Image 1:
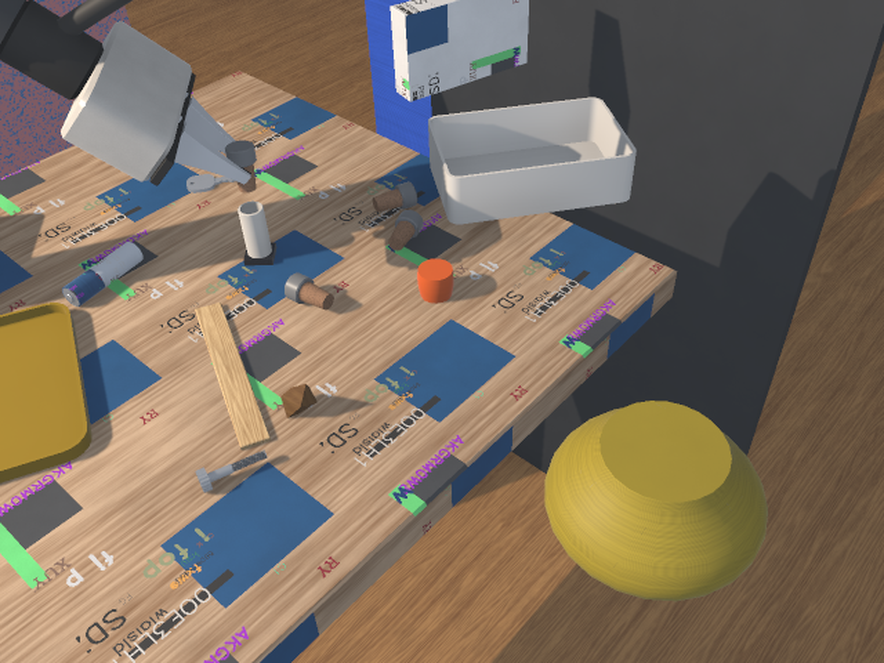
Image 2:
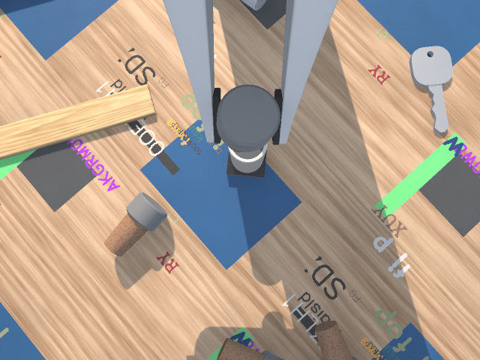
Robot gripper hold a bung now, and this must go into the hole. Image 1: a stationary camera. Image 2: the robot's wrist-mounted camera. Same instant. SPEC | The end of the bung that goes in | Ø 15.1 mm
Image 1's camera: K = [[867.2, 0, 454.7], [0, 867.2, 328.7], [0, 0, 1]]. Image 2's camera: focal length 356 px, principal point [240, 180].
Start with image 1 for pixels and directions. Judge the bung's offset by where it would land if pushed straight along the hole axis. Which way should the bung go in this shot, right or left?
It should go left.

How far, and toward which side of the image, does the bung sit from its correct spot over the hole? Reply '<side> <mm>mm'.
right 1mm

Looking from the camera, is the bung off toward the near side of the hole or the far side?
Near side

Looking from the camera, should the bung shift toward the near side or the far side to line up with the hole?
Far side

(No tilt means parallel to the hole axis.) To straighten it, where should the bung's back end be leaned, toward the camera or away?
It should be leaned toward the camera.

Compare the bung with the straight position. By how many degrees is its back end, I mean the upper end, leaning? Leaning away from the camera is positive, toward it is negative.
+5.9°

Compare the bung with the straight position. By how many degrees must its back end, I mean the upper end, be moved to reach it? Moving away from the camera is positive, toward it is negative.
-5.9°
